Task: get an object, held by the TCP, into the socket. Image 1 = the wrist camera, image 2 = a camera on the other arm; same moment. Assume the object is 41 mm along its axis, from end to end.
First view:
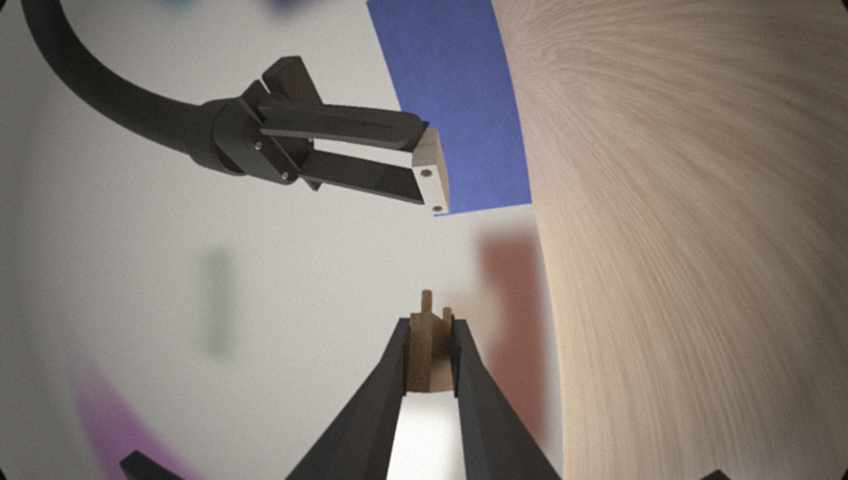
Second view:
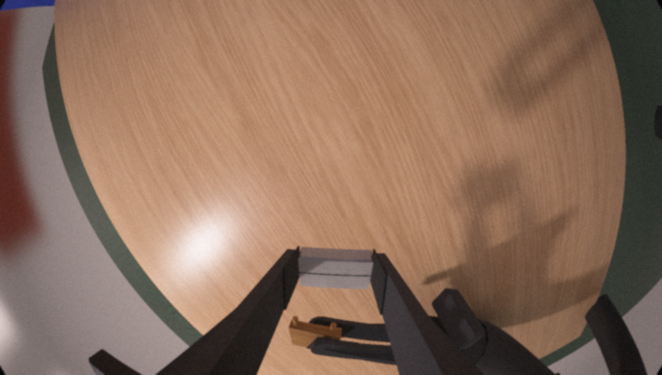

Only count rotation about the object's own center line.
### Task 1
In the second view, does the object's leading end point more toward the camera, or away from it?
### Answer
Toward
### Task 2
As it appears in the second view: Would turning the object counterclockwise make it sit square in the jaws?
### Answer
Yes
